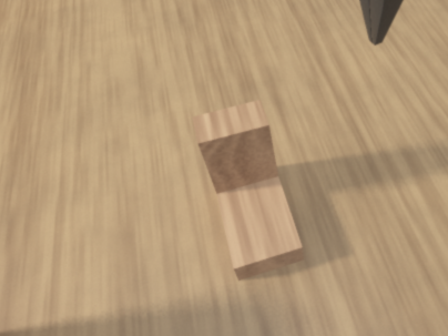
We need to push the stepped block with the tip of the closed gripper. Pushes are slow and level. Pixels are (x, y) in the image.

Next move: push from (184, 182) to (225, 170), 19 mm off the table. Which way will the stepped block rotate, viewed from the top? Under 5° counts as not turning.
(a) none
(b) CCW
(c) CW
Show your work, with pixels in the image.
In the image, it goes mostly right.
The center of mass is at (247, 183). Projected to the push's height, it's at (249, 188).
The push's line passes above the center of mass.
Pushing right, above the center of mass, turns it clockwise.
Answer: c
